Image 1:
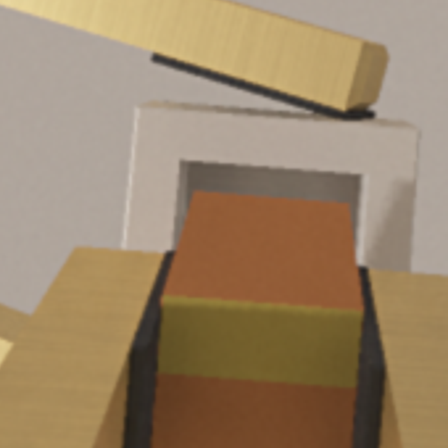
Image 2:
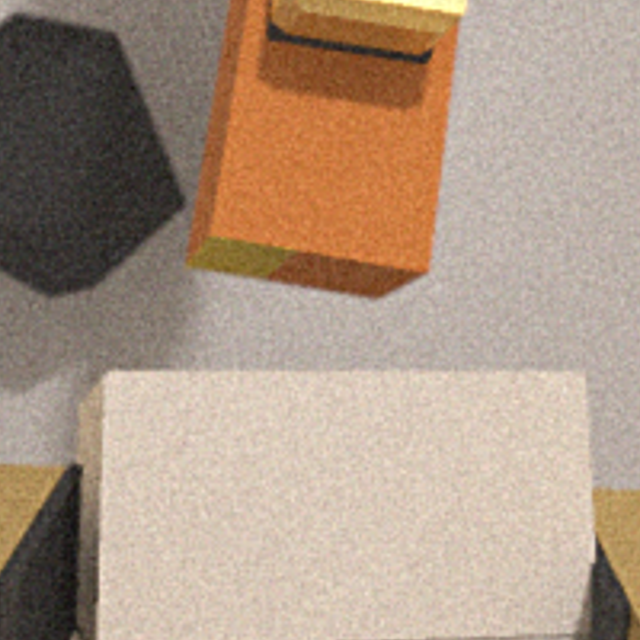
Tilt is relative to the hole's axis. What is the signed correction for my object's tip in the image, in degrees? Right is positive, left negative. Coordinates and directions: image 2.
9°
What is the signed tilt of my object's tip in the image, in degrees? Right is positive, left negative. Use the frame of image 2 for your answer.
-9°
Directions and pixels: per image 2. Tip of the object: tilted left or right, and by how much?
Left by 9°
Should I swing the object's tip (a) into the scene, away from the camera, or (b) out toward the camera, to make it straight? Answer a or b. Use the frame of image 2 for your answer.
a
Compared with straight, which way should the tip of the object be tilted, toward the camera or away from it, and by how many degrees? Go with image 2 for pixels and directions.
Away from the camera, 2°
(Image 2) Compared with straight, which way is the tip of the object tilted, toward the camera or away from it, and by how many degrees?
Toward the camera, 2°
